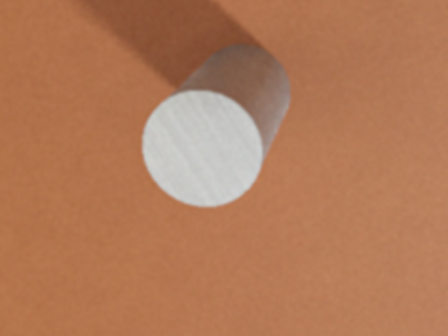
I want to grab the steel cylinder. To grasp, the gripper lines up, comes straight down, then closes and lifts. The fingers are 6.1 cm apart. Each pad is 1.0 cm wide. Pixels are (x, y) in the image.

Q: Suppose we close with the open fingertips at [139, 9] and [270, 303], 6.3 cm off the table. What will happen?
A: The fingers miss it, and close on air.
